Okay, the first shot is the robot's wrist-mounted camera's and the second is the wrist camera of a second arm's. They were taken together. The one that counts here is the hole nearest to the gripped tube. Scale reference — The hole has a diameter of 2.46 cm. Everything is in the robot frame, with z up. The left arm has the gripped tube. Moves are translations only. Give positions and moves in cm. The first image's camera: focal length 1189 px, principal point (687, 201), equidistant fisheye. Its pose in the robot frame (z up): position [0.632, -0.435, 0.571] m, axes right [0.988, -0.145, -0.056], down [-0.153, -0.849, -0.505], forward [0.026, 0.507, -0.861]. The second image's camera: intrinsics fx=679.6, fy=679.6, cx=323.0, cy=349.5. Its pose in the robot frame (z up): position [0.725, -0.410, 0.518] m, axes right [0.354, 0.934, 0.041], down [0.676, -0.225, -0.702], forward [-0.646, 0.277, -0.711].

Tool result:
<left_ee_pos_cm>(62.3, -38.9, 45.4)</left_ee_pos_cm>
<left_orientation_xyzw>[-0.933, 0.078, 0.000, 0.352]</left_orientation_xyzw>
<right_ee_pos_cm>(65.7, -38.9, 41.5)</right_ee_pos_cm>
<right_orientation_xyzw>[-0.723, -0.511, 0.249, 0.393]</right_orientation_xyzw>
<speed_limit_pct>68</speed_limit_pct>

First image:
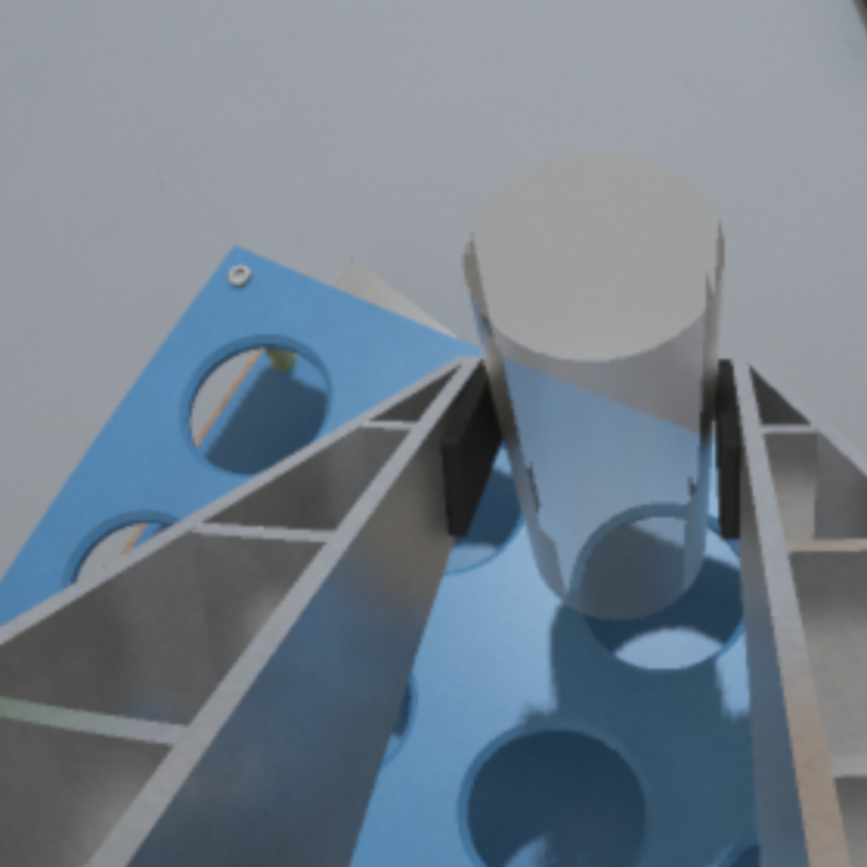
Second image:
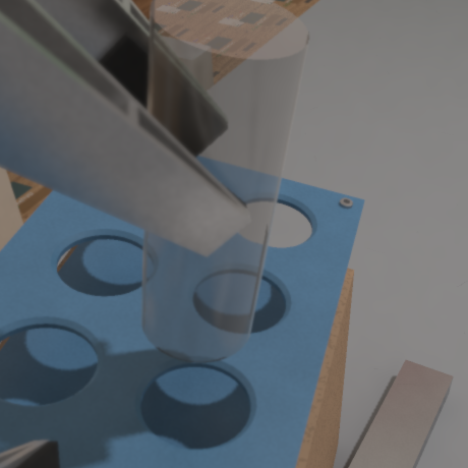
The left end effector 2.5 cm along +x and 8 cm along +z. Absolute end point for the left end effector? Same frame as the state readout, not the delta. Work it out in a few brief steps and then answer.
Now at (62.3, -38.9, 45.4)
Move by (2.5, 0.0, 8.0)
x: 62.3 + 2.5 = 64.8
y: -38.9 + 0.0 = -38.9
z: 45.4 + 8.0 = 53.4
=> (64.8, -38.9, 53.4)
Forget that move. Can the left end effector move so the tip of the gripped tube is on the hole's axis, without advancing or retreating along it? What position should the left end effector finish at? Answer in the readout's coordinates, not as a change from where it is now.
(62.8, -38.9, 45.4)
